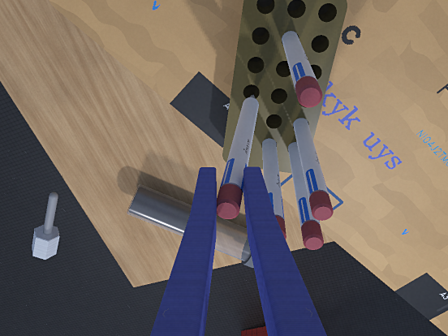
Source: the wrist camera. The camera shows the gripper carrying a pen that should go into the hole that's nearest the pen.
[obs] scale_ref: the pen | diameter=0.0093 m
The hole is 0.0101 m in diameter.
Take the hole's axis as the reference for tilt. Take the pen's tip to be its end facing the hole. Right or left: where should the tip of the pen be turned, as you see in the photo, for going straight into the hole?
left

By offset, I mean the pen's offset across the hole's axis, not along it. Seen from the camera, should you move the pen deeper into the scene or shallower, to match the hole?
Shallower

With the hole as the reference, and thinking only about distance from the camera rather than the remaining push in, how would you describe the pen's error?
Further from the camera than the target

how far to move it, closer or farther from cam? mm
closer, 1.0 mm

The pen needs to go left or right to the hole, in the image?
Left

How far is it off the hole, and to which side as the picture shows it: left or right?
1.1 mm to the right

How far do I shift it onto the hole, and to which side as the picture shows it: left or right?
1.1 mm to the left
